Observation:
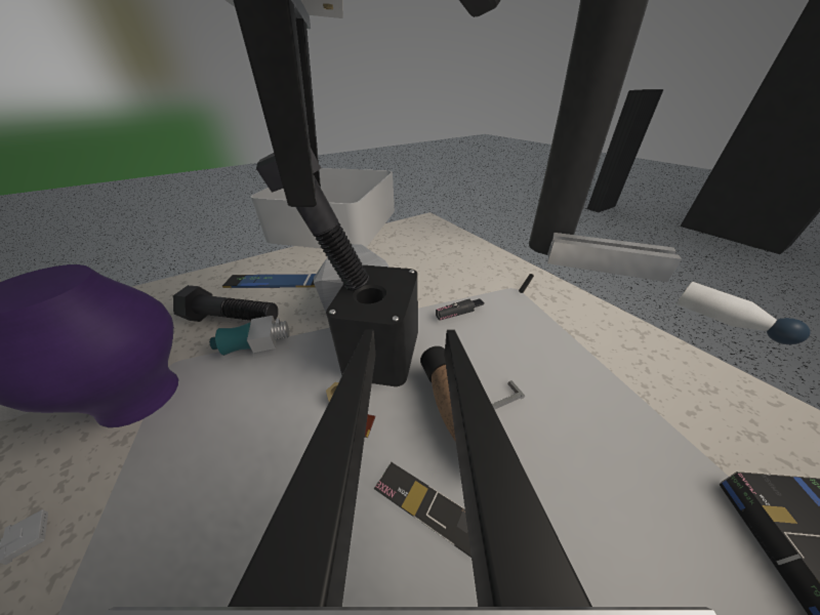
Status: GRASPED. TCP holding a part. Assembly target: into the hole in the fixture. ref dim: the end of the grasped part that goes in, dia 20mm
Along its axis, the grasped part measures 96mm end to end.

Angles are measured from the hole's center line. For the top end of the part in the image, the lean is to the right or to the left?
left
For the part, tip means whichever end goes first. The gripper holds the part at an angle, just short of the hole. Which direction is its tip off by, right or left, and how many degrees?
Right, 19 degrees
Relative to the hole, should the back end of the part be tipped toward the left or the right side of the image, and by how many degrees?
Toward the right side, 19 degrees
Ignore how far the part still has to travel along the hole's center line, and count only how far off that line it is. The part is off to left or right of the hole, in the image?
Left
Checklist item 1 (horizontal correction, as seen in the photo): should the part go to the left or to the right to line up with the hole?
Right
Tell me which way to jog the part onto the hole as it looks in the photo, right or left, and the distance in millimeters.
Right, 7.7 millimeters
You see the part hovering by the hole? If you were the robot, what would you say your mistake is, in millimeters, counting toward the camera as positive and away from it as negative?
-12.4 mm
